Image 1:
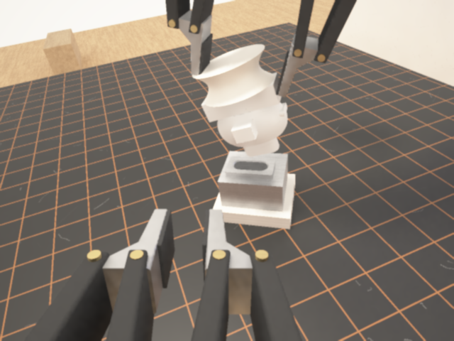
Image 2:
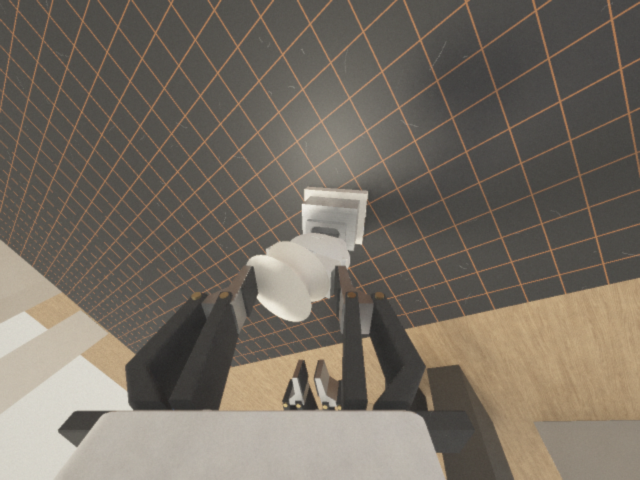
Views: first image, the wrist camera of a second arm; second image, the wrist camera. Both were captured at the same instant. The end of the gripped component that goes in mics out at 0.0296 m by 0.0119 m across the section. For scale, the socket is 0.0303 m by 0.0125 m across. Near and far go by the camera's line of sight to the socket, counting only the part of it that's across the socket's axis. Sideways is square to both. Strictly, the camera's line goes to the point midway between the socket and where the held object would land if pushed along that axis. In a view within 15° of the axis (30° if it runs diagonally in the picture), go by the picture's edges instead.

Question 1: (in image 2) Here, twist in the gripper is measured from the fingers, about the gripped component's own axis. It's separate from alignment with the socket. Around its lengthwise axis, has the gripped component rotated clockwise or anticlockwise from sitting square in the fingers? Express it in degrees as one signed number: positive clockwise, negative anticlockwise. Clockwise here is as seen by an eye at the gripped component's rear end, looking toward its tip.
1
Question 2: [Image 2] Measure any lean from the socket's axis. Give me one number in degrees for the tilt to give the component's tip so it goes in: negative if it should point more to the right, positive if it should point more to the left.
+16°
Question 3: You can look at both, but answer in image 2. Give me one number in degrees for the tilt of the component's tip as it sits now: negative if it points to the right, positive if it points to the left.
-16°
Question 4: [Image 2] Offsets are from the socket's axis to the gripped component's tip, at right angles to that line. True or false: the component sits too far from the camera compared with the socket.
False
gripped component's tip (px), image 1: [262, 150]
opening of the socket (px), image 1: [250, 165]
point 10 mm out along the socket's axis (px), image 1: [249, 155]
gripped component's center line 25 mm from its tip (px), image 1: [253, 125]
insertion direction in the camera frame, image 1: [0.11, 0.78, 0.61]
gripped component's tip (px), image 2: [332, 242]
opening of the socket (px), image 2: [324, 233]
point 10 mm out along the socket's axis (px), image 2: [322, 238]
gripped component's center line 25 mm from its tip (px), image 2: [319, 253]
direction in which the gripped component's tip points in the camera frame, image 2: [0.52, -0.38, 0.76]
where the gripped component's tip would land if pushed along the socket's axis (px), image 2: [336, 234]
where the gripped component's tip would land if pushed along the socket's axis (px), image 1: [263, 165]
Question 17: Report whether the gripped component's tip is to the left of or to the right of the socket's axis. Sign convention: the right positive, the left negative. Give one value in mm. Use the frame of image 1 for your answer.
11.5
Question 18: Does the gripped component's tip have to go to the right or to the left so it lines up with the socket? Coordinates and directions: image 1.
left
